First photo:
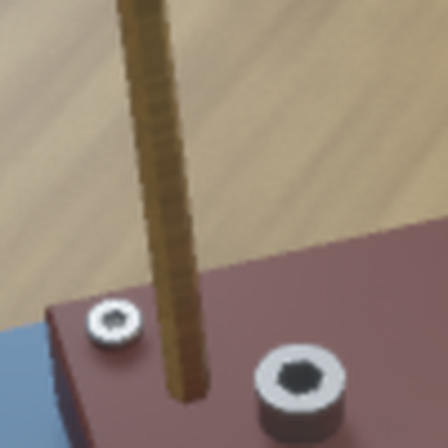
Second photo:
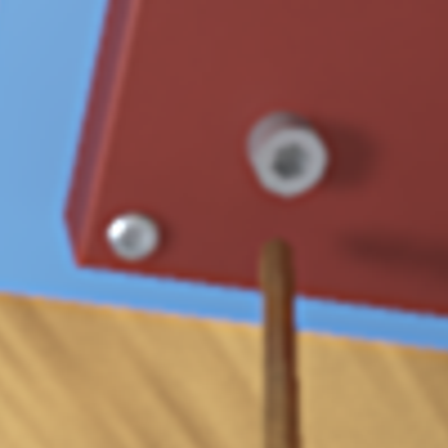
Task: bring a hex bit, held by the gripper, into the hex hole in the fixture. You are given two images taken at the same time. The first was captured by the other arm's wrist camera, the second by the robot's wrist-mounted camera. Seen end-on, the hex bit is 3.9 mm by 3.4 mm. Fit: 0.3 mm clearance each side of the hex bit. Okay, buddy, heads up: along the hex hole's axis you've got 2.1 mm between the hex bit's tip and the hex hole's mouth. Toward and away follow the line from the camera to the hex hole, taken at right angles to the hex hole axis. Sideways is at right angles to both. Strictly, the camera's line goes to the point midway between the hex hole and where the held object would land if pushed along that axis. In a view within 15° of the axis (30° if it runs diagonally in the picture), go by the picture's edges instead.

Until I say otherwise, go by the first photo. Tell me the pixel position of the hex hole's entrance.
(300, 377)
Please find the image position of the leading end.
(189, 392)
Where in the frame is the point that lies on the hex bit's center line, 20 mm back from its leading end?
(165, 196)
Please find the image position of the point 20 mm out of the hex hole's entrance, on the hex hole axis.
(298, 212)
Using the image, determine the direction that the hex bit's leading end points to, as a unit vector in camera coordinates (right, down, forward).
[0.09, 0.80, 0.60]
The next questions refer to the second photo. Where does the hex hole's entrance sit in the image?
(290, 161)
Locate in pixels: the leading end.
(277, 252)
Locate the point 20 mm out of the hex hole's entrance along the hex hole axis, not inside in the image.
(332, 242)
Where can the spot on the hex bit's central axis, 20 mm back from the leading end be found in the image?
(279, 332)
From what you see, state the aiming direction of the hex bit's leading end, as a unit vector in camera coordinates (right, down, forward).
[0.00, -0.55, 0.84]
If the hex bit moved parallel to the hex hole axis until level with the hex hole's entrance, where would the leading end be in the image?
(273, 244)
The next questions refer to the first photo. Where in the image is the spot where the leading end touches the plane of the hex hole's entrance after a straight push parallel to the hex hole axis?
(190, 408)
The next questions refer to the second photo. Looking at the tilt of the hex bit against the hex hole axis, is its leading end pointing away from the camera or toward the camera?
Away
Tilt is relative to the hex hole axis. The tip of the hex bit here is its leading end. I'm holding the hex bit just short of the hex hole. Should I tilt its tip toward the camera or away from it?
Toward the camera.
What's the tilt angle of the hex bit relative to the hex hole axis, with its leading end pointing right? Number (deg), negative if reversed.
9
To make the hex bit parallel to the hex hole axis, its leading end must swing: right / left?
Left
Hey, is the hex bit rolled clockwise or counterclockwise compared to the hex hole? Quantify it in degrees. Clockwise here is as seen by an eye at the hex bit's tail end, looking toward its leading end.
Unclear from this view: somewhere between 14 degrees clockwise and 14 degrees counterclockwise. I'd look again from closer, or from another side.
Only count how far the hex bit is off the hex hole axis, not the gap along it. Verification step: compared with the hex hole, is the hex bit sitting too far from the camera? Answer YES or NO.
YES
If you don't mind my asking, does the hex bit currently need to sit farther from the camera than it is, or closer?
closer
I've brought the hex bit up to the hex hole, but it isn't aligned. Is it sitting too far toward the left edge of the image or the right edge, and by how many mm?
The left edge, 5.7 mm
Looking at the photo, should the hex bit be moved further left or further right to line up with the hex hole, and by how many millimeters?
Further right, 5.7 mm
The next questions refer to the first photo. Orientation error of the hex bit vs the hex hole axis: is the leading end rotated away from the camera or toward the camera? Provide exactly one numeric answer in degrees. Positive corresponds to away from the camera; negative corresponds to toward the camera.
-11
